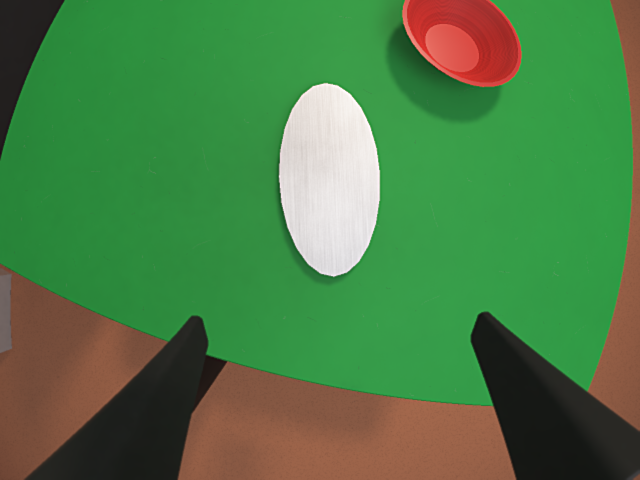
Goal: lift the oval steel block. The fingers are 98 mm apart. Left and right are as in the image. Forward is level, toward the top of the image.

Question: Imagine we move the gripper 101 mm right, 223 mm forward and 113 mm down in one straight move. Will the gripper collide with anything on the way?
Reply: Yes.

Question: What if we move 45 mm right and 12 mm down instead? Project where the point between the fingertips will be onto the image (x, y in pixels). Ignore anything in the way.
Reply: [452, 318]

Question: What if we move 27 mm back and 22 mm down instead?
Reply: [338, 375]

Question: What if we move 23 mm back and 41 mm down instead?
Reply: [336, 353]

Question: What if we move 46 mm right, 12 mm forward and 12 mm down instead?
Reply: [455, 288]

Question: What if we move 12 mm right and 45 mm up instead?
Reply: [417, 392]

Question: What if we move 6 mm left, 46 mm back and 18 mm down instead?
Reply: [324, 418]

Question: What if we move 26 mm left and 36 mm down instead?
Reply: [279, 309]

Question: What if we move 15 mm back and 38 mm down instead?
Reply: [336, 339]
